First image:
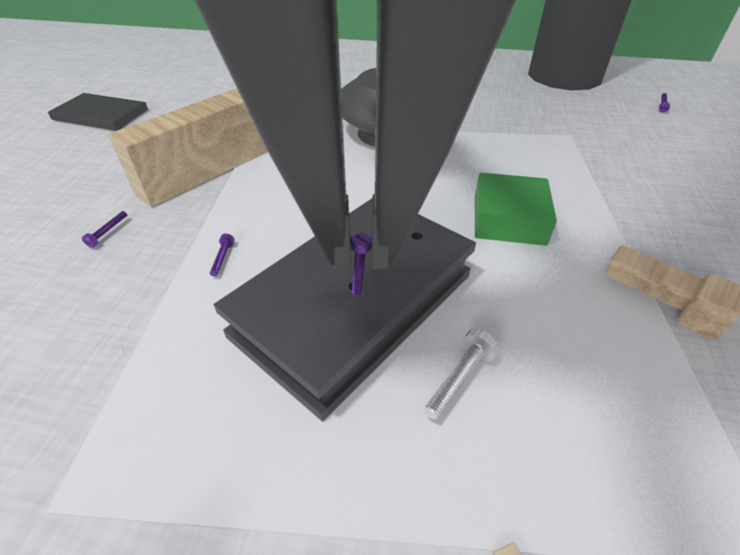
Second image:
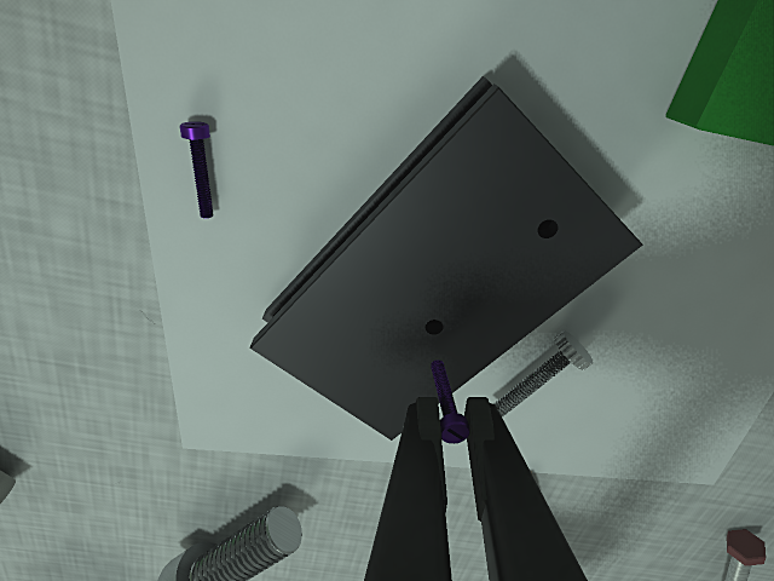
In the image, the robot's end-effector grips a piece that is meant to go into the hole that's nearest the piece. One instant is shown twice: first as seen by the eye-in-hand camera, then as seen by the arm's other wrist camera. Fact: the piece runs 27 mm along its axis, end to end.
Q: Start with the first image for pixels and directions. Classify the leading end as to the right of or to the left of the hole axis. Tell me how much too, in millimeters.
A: 0.6 mm right
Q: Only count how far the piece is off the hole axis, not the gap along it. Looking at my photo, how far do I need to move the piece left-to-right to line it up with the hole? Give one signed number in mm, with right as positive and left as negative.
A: -0.6 mm
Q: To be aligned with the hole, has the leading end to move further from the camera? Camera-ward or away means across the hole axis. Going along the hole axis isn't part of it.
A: yes
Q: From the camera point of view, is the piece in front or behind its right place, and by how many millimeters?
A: In front, 9.3 mm
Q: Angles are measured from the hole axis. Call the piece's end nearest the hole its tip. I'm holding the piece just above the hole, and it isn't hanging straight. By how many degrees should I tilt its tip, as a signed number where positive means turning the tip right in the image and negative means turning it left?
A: 5°
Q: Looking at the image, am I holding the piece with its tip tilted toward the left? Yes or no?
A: Yes
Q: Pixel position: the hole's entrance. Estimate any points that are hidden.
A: x=354, y=286
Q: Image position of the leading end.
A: x=356, y=292
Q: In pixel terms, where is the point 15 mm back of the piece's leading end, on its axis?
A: x=359, y=264
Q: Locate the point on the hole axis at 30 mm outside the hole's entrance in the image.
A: x=352, y=228
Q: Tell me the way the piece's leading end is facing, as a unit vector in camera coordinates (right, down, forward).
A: [-0.08, 0.71, 0.70]
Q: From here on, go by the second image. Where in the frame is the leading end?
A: x=437, y=364
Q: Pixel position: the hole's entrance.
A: x=434, y=327
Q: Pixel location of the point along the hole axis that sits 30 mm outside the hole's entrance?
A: x=444, y=397
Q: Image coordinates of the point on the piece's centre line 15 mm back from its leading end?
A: x=446, y=400
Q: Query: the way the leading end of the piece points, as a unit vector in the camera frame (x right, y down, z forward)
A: [-0.08, -0.49, 0.87]
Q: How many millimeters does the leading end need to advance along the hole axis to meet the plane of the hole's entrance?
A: 5.9 mm
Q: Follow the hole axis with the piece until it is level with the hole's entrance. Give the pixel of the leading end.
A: x=435, y=352
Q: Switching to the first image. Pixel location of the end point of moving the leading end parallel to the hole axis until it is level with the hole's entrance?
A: x=357, y=303
